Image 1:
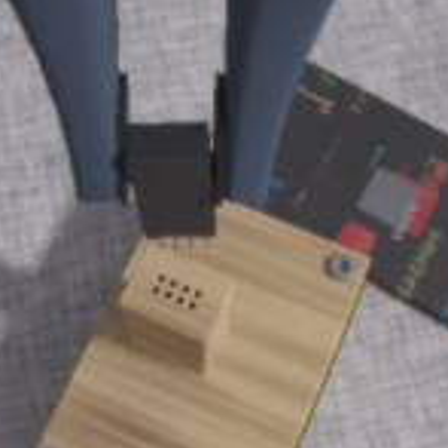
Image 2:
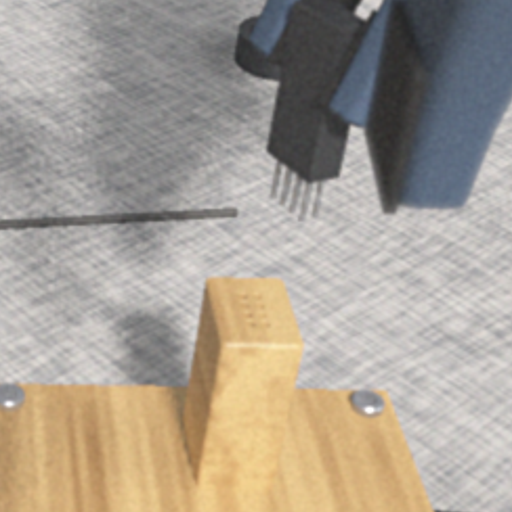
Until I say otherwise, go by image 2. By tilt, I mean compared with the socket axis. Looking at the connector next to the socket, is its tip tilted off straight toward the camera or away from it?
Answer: Its tip is tilted off toward the camera.
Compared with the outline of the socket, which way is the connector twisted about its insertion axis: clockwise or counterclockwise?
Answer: It's twisted counterclockwise.
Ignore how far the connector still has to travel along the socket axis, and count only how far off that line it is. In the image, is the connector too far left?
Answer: No
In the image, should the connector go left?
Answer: Yes
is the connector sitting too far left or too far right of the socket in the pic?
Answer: too far right
